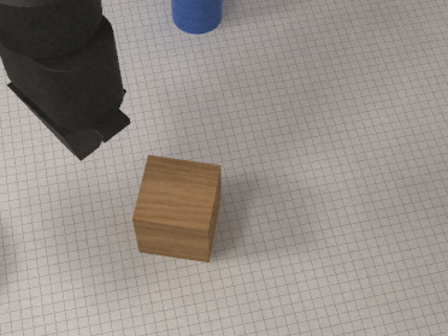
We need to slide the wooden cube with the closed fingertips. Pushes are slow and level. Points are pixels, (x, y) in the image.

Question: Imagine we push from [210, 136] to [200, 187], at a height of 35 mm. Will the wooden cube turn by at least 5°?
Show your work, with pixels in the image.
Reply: In the image, it goes mostly down.
The center of mass is at [179, 209]. Projected to the push's height, it's at [178, 205].
The push's line passes right of the center of mass.
Pushing down, right of the center of mass, turns it clockwise.
Answer: Yes.
